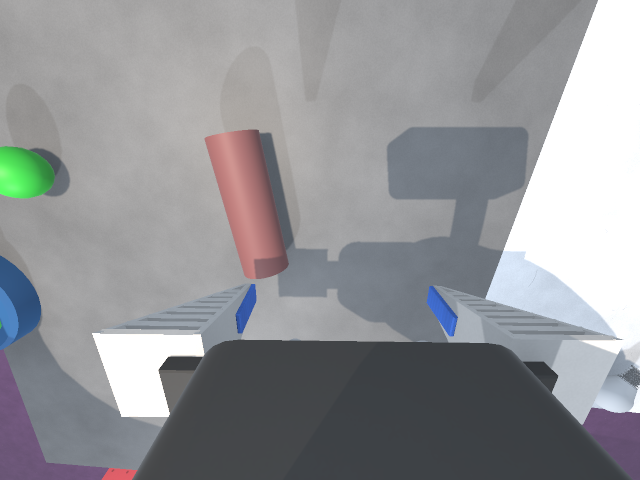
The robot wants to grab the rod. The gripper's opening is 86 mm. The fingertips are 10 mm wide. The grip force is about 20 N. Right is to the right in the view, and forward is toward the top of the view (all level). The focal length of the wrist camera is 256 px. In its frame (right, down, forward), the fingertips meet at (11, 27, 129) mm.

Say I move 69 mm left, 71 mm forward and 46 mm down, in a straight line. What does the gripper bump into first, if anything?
Nothing

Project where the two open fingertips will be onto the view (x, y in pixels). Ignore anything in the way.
(147, 144) and (295, 145)

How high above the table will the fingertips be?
22 mm

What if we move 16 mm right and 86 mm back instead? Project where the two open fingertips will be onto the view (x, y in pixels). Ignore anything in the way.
(293, 414) and (434, 416)

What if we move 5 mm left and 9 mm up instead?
(240, 302) and (423, 304)

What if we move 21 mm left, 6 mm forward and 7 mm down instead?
(218, 275) and (383, 277)
